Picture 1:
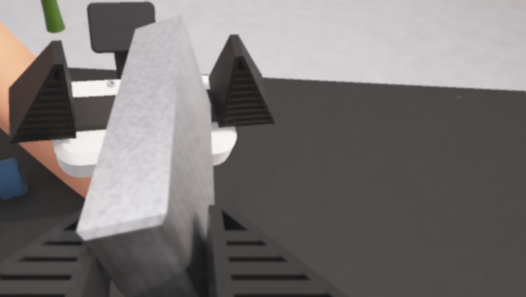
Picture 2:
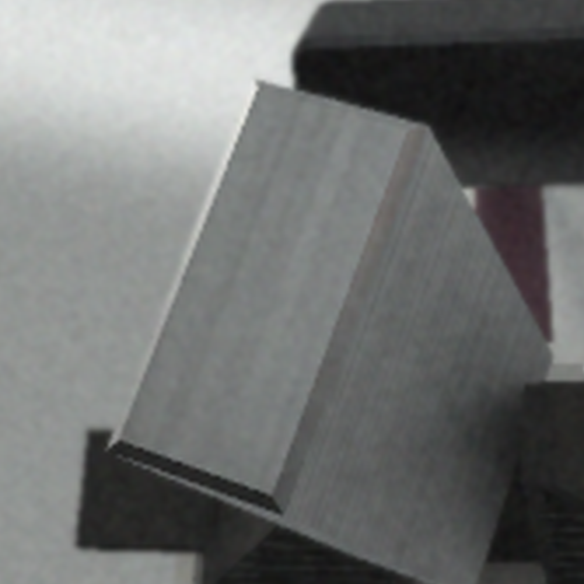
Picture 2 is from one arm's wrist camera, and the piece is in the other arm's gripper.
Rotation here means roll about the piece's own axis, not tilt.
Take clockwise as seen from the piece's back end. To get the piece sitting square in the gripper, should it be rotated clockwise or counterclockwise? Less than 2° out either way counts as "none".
Clockwise
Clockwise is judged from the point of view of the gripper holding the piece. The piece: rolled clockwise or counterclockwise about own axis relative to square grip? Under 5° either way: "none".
Counterclockwise
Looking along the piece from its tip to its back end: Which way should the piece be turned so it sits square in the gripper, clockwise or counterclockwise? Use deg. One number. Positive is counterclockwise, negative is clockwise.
18
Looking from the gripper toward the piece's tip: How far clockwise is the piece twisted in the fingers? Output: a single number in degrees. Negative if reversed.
-18
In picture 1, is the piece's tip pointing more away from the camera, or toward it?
Away
